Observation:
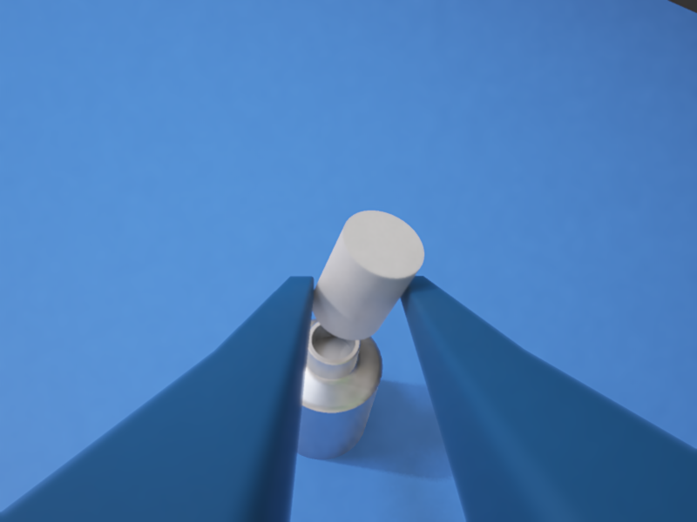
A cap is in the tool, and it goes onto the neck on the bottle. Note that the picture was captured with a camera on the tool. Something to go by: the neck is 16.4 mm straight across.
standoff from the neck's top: 23.6 mm
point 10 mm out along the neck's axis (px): (336, 322)
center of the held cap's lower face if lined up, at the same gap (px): (341, 294)
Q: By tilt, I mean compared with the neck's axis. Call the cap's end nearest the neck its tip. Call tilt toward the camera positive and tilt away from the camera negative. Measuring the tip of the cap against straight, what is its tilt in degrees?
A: +2°
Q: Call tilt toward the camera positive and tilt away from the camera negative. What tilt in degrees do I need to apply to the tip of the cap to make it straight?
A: -2°
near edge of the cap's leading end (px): (342, 339)
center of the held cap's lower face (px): (347, 307)
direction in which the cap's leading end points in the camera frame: [-0.31, 0.60, 0.73]
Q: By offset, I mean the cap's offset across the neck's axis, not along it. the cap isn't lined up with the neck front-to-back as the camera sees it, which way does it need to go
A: back, away from the camera
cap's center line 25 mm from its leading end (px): (380, 249)
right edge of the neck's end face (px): (360, 345)
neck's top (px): (333, 340)
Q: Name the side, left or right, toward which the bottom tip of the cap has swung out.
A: left
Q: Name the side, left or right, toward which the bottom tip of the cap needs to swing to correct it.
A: right
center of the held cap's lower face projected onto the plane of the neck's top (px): (338, 352)
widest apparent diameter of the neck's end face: 54 px
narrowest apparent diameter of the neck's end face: 46 px
